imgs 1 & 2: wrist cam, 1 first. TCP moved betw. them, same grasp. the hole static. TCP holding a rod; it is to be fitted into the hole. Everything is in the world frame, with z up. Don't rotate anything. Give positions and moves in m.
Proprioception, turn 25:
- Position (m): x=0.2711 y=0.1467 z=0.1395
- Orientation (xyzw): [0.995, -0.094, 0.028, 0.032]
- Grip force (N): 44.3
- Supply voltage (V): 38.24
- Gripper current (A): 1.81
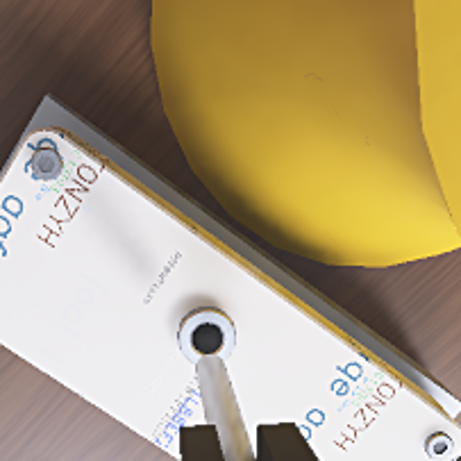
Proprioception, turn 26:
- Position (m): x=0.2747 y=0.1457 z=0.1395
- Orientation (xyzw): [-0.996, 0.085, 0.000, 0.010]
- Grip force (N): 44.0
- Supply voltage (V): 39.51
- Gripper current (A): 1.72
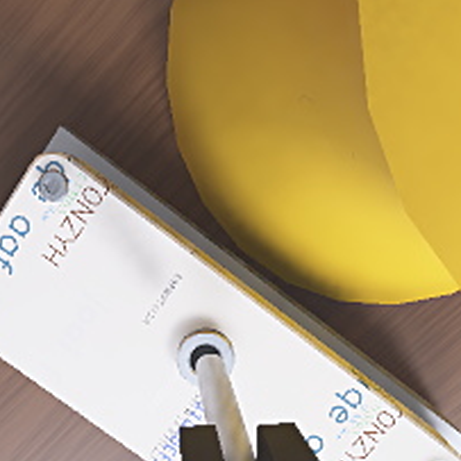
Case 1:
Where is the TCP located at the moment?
x=0.2747 y=0.1457 z=0.1395

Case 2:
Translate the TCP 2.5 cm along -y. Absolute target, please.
x=0.2747 y=0.1207 z=0.1395

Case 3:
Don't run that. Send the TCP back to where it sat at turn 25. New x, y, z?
x=0.2711 y=0.1467 z=0.1395
